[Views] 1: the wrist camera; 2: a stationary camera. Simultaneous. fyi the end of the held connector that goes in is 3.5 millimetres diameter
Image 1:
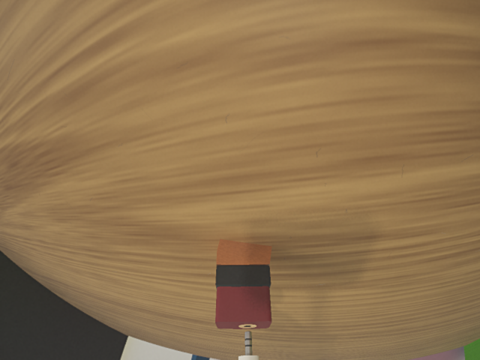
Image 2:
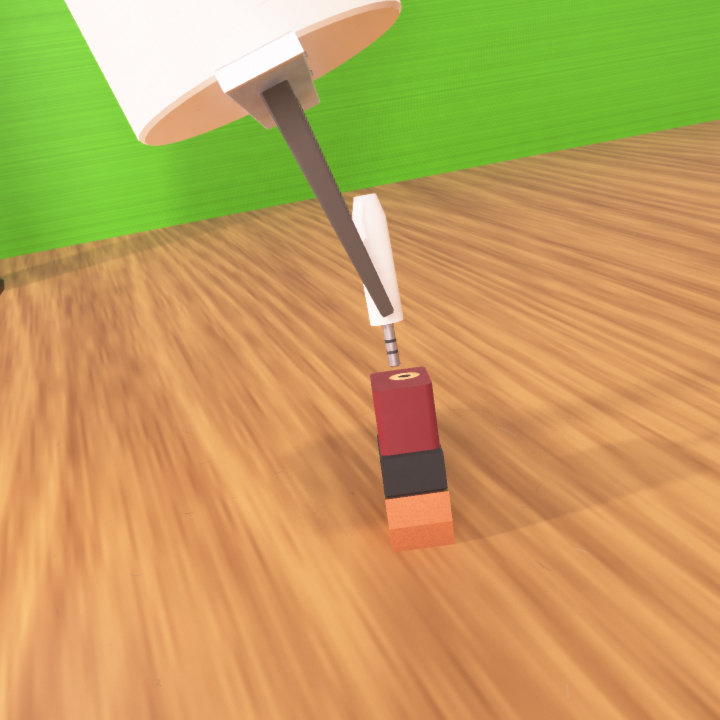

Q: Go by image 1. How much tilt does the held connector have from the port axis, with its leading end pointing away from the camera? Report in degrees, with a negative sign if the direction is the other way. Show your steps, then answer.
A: If it were straight, the held connector would be seen about 78° from end-on
It's seen about 76° from end-on
Its rear end leans 78 - 76 = 2° closer to the camera, so its leading end points farther from the camera
Answer: 2
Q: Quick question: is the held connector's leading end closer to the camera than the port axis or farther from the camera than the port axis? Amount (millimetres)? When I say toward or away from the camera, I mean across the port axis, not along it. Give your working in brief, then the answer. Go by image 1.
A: Image 1: leading end at x=248, y=331, port at x=247, y=326
Image 2: leading end at x=395, y=366, port at x=404, y=376
Let g be the gap along the axis, d the offset away from image 1's camera, and s the offset to the right in image 1
s ≈ 0.3 mm
In image 1 it looks 2.8 mm out along the axis: 0.98 g + 0.22 d = 2.8
In image 2 it looks -2.5 mm across the axis (right is positive): 1.0 d - 0.07 s = -2.5
Solving: g = 3.4 mm, d = -2.5 mm
Answer: Closer, 2.5 mm
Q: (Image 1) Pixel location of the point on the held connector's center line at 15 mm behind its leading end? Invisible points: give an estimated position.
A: x=248, y=358
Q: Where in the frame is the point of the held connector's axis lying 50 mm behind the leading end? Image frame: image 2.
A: x=366, y=204
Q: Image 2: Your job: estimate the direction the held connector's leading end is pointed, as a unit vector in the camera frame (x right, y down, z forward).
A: [0.18, 0.97, 0.17]
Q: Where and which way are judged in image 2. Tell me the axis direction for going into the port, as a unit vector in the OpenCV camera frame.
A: [0.14, 0.98, 0.17]
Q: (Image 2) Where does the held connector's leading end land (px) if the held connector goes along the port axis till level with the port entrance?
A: x=396, y=377
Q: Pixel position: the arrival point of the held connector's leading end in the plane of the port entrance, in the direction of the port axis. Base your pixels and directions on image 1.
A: x=248, y=325
